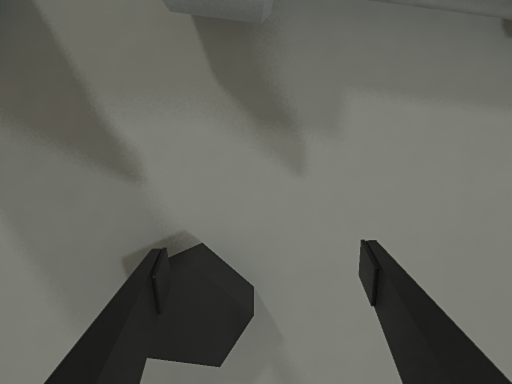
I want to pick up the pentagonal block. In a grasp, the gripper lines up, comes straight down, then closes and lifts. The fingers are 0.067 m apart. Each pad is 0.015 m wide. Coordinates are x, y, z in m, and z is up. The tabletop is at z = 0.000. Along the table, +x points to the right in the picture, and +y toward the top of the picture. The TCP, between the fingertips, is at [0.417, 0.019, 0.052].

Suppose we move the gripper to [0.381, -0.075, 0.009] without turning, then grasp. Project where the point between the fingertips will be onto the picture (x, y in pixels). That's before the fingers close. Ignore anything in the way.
[194, 367]

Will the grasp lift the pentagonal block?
No

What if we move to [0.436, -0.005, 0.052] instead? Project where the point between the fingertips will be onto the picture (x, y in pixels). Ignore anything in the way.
[313, 315]

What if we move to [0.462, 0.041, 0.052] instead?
[398, 202]

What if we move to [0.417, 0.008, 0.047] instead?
[263, 277]
